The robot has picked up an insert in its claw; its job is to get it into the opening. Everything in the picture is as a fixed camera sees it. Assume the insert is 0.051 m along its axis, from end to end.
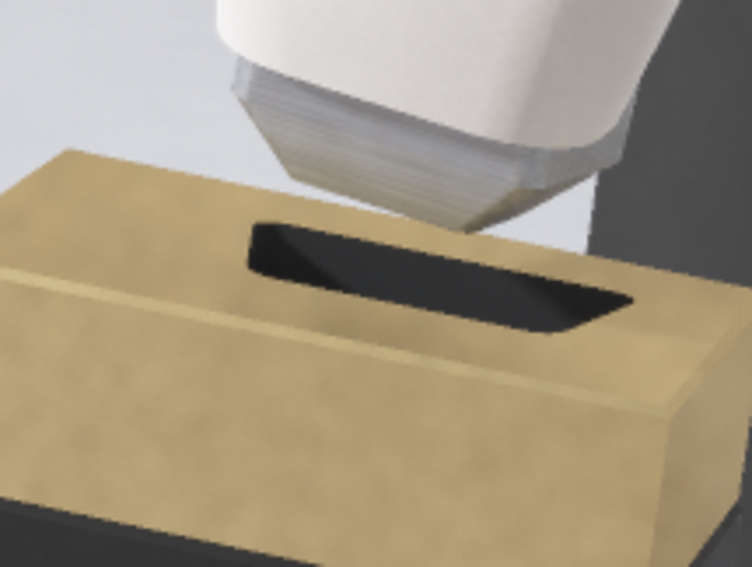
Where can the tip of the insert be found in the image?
[393, 191]
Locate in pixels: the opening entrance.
[424, 280]
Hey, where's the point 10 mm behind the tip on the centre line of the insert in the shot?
[418, 78]
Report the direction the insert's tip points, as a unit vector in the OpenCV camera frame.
[-0.24, 0.88, 0.42]
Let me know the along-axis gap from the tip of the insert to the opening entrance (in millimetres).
8.5 mm
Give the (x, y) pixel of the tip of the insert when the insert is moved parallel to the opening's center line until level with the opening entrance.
[381, 290]
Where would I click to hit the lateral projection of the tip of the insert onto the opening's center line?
[437, 183]
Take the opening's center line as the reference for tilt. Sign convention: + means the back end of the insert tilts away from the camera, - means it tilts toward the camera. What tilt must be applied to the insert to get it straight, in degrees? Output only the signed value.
+4
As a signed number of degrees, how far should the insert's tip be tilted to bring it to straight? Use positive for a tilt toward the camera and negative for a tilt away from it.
+4°
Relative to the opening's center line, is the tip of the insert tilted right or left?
left
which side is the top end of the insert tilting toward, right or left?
right
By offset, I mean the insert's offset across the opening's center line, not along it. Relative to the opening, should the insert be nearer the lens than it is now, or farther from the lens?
Farther
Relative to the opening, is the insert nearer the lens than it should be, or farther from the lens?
Nearer
